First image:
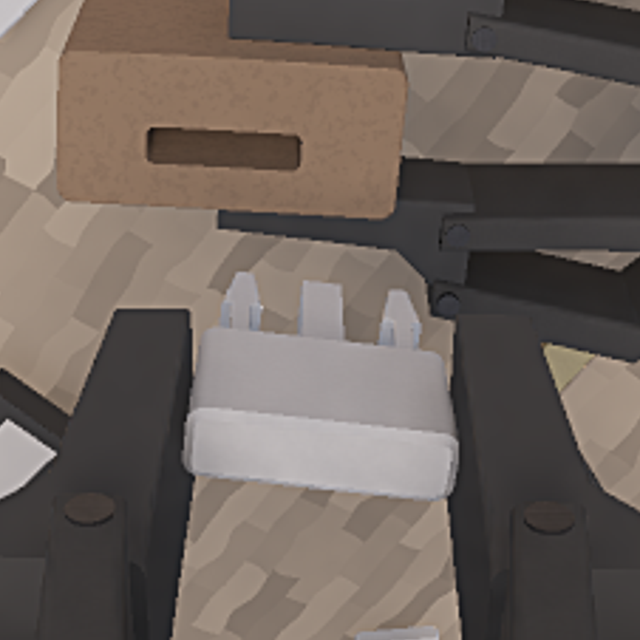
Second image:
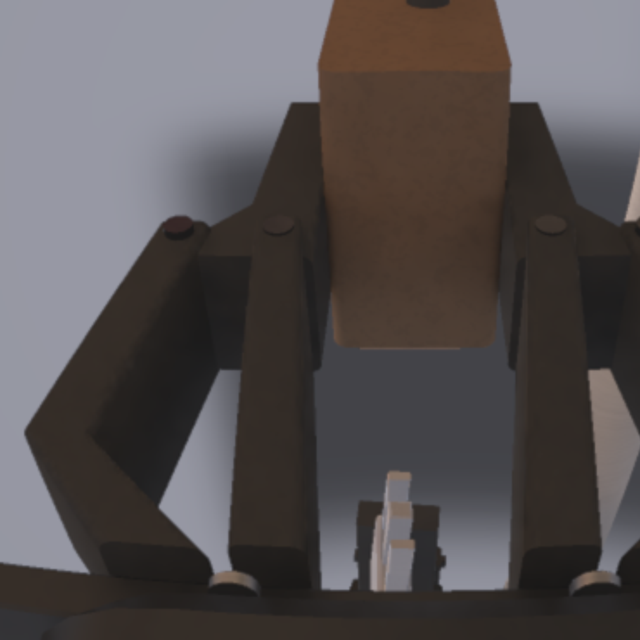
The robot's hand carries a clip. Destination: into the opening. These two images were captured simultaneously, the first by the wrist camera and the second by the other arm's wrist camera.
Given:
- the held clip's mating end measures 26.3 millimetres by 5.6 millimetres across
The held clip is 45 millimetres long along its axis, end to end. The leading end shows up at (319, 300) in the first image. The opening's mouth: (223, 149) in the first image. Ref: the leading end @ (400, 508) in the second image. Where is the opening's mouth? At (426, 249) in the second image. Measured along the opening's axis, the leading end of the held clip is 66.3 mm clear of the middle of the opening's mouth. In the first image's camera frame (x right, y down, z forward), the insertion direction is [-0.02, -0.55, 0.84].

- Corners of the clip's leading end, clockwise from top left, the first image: (235, 271), (407, 291), (401, 328), (231, 308)
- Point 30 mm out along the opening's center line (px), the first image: (217, 219)
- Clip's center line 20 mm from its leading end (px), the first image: (320, 361)
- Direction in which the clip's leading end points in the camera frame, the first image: [0.00, -0.46, 0.89]
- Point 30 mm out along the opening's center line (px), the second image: (425, 357)
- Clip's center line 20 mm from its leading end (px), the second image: (394, 554)
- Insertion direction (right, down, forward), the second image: [0.00, -0.87, -0.50]
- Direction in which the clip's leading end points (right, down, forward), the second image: [0.10, -0.85, -0.52]
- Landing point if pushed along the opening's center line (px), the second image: (397, 292)
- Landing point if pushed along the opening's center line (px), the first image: (309, 124)
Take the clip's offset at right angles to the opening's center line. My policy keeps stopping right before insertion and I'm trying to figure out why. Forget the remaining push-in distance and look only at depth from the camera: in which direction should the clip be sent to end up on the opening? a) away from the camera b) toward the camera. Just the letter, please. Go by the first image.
a
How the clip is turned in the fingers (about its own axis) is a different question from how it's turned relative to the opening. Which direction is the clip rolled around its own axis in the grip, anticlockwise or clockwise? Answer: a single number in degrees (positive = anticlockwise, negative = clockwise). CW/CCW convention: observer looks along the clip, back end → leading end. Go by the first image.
-6
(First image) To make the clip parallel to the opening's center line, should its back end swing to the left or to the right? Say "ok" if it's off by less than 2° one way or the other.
ok
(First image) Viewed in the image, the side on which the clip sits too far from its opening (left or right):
Right
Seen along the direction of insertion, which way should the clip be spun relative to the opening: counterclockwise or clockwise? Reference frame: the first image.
It should be spun counterclockwise.
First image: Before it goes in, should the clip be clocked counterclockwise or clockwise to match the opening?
counterclockwise
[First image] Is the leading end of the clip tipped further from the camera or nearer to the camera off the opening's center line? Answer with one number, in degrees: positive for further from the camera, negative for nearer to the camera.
6
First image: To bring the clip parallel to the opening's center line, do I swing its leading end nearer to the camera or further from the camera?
Nearer
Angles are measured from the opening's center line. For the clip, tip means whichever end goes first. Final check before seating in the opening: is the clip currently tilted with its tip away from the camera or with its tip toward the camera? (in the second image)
It is tilted with its tip 2° toward the camera.
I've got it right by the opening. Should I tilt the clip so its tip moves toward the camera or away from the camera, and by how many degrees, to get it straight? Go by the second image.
Tip away from the camera, 2°
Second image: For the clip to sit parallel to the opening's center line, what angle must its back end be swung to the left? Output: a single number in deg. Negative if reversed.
-6
